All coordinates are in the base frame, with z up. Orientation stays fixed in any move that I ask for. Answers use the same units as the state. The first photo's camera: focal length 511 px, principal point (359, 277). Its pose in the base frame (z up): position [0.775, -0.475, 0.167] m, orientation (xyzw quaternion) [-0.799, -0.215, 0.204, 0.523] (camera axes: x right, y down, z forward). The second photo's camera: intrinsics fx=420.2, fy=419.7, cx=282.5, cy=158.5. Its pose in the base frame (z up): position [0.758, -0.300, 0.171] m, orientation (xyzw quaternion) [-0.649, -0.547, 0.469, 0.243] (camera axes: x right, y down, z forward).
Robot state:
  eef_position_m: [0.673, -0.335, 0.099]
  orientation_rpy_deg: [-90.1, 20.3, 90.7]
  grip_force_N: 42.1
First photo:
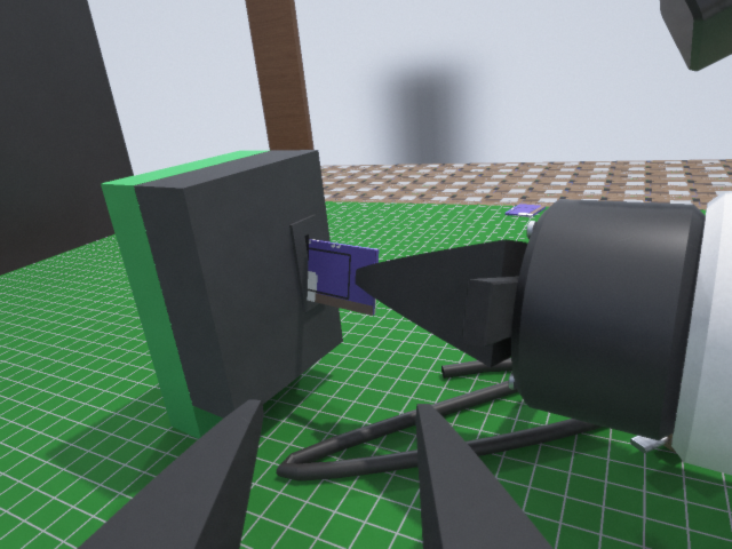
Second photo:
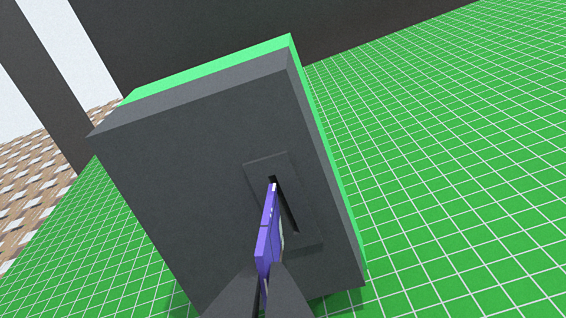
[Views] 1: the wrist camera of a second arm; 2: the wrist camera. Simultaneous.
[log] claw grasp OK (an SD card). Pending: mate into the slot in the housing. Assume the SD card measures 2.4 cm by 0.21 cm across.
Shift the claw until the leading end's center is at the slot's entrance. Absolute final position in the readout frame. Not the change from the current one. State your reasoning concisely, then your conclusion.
Now at [0.673, -0.335, 0.099]
Move by [-0.002, 0.003, 0.001]
x: 0.673 - 0.002 = 0.671
y: -0.335 + 0.003 = -0.332
z: 0.099 + 0.001 = 0.100
Answer: [0.671, -0.332, 0.100]
